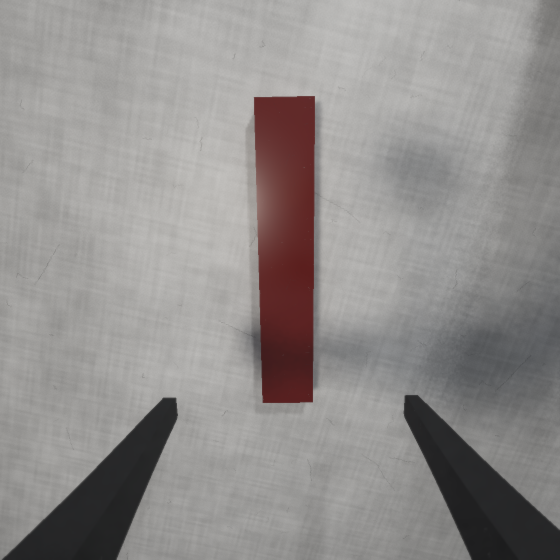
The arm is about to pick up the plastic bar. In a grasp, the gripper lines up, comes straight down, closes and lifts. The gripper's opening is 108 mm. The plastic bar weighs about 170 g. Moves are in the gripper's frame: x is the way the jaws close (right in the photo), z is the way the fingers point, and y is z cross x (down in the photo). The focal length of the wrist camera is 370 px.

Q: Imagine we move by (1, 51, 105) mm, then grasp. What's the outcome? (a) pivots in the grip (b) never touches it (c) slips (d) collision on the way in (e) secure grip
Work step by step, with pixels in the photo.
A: Open fingertips: (222, 388) and (360, 387)
Their height above the table: 7 mm
Way in: clear.
The fingers overlap it by 17 mm from their tips.
Width at the pads: 36 mm
Once gripped, the pads press on it head-on.
Weight: about 170 g
Center of mass: (286, 261), 102 mm horizontally from the middle of where it's gripped
The pads can hold that.
Answer: e

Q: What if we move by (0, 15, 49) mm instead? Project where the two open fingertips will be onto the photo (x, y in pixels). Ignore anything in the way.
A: (201, 383) and (378, 381)

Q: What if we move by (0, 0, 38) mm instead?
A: (195, 369) and (383, 367)

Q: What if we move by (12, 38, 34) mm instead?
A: (218, 430) and (402, 429)

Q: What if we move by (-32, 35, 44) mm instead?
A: (151, 417) and (326, 415)

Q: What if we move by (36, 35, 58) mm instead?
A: (261, 404) and (429, 403)

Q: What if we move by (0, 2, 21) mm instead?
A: (188, 386) and (391, 384)

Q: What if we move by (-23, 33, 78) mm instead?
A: (180, 386) and (334, 384)

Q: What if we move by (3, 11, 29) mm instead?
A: (198, 393) and (391, 392)
